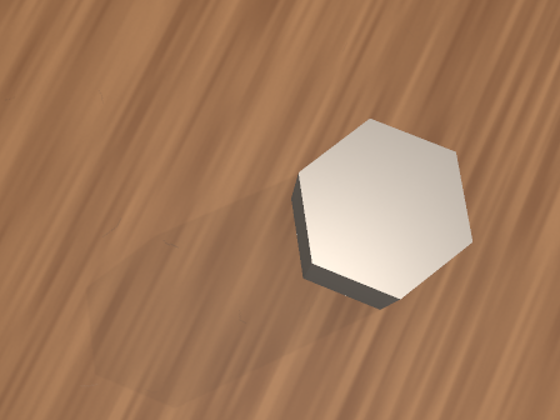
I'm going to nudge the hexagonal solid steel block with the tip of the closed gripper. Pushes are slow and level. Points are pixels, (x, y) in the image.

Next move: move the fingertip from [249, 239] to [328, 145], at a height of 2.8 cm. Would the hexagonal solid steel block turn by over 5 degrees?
Yes.
